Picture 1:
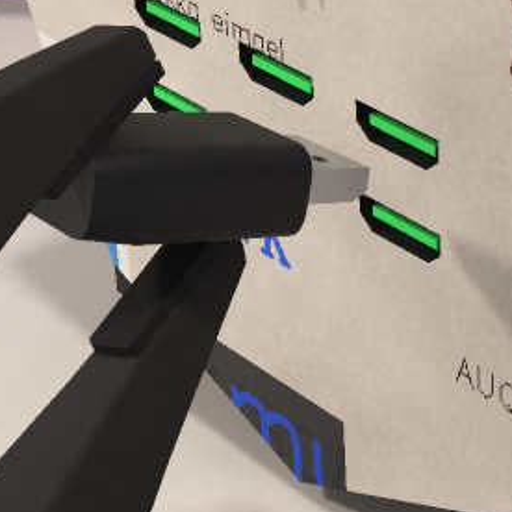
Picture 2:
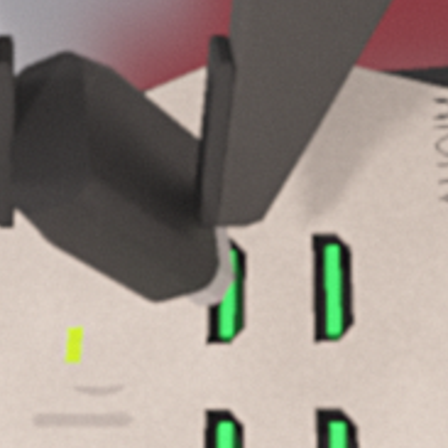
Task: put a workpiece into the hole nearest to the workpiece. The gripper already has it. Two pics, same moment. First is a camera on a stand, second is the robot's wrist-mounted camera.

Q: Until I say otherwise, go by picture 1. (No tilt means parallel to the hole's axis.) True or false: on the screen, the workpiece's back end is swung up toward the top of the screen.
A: True

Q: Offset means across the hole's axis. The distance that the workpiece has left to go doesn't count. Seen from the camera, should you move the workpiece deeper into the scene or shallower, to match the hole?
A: Deeper

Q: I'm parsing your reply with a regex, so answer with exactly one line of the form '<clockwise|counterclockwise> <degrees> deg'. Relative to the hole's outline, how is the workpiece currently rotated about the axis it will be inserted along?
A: counterclockwise 6.3 deg
